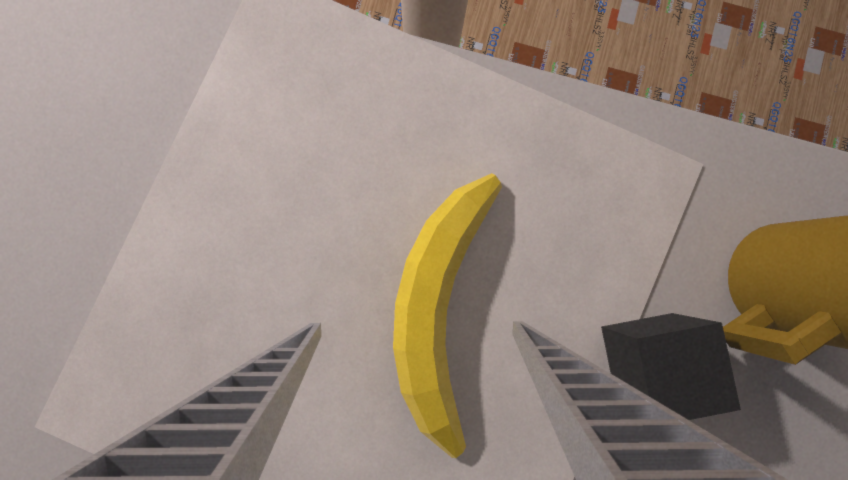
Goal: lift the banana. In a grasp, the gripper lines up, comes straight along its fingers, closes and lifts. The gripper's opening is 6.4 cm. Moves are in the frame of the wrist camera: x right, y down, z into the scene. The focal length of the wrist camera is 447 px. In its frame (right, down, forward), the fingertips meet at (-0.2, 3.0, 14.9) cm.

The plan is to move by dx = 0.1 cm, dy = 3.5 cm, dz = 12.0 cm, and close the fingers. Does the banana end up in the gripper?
Yes
